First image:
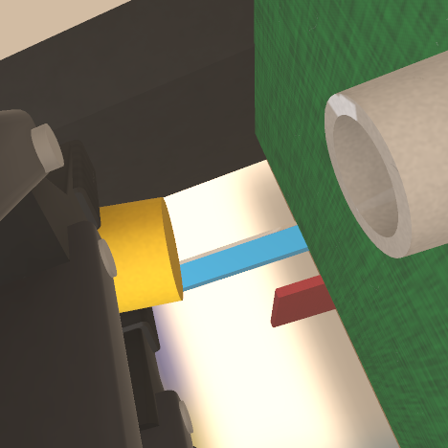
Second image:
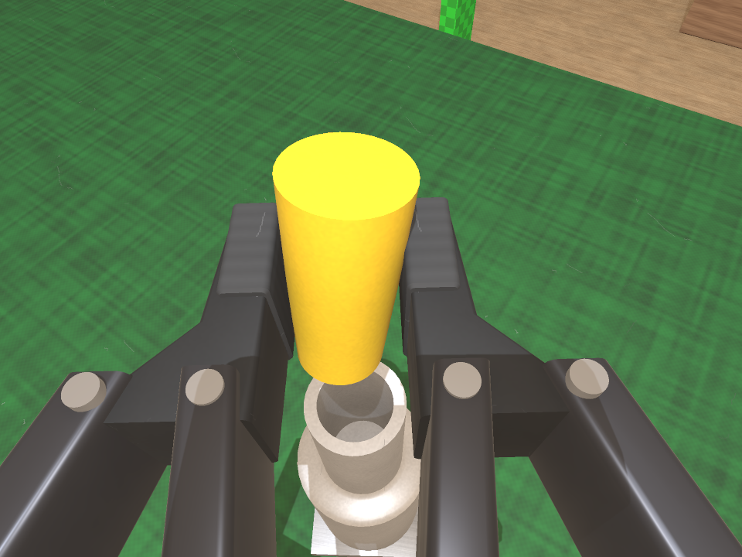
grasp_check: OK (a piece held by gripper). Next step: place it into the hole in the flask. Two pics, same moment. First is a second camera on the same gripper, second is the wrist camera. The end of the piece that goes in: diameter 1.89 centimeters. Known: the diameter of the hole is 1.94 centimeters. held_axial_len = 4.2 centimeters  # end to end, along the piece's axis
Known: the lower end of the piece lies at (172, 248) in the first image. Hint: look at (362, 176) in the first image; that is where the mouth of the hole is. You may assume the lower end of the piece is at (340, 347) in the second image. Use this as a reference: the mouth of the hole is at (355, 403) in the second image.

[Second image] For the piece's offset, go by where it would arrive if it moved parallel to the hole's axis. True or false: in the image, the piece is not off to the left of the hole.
False
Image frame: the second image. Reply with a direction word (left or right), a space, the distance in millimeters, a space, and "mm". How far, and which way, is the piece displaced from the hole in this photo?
left 1 mm
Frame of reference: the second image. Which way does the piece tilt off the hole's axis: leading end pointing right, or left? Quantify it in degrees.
Left, 7°
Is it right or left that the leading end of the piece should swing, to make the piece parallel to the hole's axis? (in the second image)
Right
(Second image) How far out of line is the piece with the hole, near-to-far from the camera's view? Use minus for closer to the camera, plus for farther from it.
+1 mm
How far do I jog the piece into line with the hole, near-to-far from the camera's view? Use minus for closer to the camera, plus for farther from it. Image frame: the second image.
-1 mm
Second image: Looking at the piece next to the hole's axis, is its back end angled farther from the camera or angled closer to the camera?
Farther
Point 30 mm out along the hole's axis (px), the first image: (170, 243)
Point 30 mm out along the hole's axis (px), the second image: (346, 348)
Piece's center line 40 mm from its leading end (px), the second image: (346, 184)
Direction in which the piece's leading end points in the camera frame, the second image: [-0.07, 0.67, 0.74]
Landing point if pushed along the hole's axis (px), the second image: (349, 401)
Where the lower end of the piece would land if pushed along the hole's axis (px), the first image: (362, 182)
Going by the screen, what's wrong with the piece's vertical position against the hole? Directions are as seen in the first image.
It's low
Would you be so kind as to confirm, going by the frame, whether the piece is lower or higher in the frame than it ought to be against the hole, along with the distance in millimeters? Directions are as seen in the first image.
Lower, 1 mm
